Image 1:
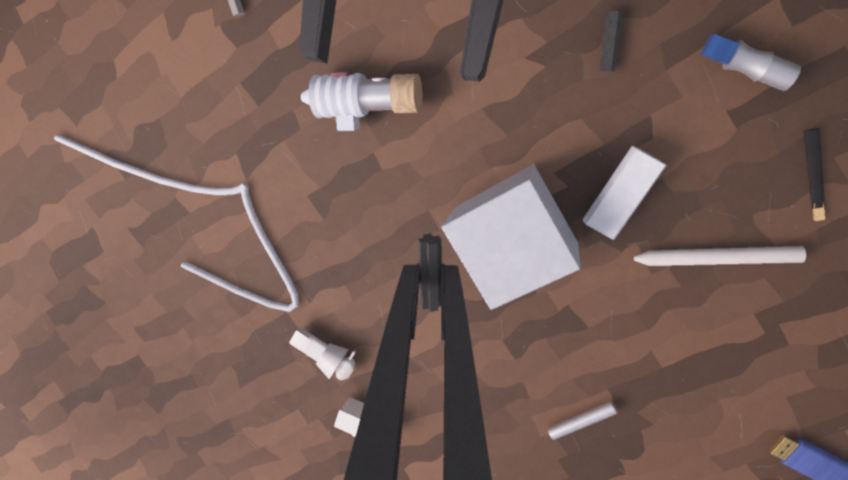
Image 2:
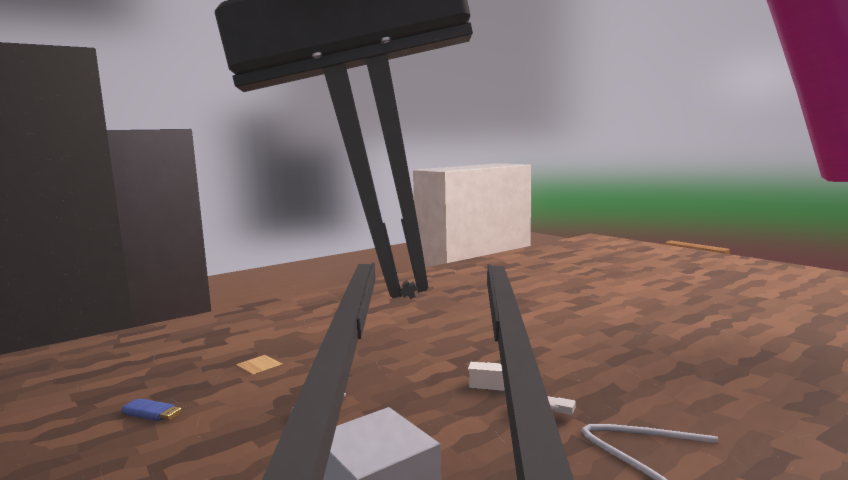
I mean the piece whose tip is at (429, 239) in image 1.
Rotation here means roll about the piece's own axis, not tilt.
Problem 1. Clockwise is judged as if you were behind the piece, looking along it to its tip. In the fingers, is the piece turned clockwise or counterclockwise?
clockwise
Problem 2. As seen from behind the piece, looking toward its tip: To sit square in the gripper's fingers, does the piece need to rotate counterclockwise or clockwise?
counterclockwise
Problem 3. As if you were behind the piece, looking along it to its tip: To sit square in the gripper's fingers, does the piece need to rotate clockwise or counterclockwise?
counterclockwise
